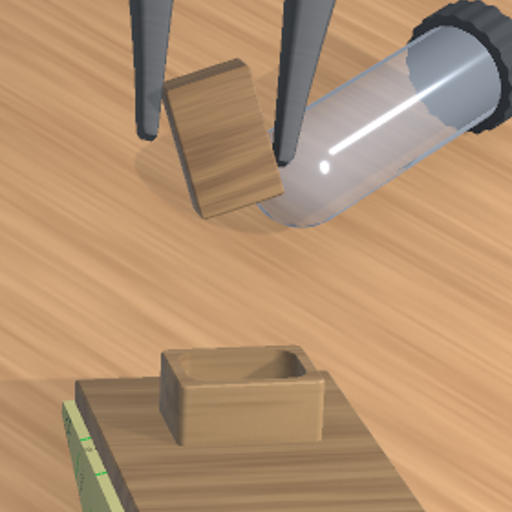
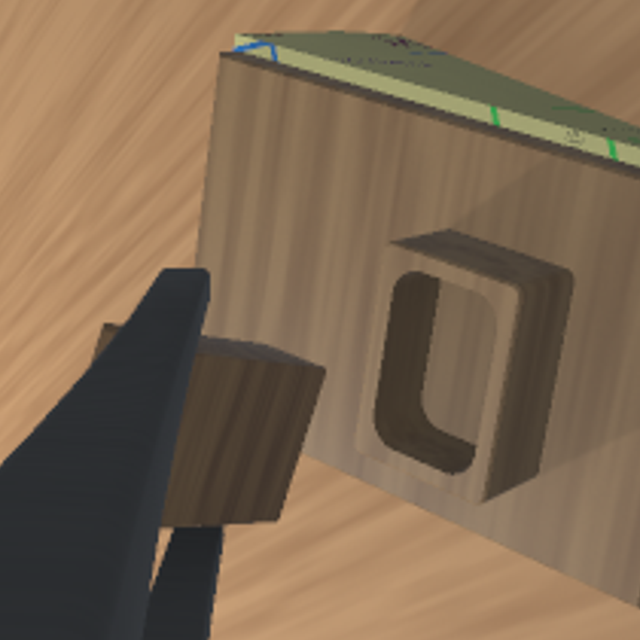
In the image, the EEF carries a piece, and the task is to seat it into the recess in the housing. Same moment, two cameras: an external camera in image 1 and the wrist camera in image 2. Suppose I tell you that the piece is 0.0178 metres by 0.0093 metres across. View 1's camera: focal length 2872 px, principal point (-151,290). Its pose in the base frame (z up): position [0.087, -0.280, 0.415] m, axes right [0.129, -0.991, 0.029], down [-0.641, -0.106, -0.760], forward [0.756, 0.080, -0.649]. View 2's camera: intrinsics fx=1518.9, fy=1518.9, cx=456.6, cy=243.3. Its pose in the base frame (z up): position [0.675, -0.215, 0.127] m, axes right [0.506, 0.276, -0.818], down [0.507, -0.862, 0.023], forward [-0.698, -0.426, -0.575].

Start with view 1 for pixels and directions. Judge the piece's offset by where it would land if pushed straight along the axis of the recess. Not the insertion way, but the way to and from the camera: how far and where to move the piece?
2.1 mm closer to the camera
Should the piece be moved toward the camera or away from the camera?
toward the camera
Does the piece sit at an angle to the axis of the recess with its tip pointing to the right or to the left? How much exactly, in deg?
Right, 17°
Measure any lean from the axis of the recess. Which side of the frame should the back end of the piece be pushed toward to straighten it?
Right
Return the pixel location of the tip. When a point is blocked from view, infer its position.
(239,202)
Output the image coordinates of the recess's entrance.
(241,365)
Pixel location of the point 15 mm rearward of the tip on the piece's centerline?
(220,135)
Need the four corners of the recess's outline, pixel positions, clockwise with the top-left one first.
(174,353), (291,348), (310,377), (190,381)
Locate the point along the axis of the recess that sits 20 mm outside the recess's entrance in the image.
(245,274)
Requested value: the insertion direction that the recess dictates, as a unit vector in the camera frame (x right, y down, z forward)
[0.00, 0.94, 0.33]
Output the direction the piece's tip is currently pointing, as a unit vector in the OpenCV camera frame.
[0.30, 0.91, 0.29]
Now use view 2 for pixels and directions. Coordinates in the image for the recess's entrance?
(433,372)
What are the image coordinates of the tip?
(272,431)
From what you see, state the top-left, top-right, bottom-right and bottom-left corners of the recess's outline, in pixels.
(396,263), (502,301), (469,483), (369,439)
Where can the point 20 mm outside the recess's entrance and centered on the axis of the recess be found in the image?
(337,406)
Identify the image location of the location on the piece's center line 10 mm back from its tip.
(220,429)
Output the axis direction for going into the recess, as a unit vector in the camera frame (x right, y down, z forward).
[0.56, -0.13, 0.82]
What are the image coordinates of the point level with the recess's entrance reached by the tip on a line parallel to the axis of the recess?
(450,369)
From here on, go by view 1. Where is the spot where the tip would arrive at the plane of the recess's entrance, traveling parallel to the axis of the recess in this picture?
(232,361)
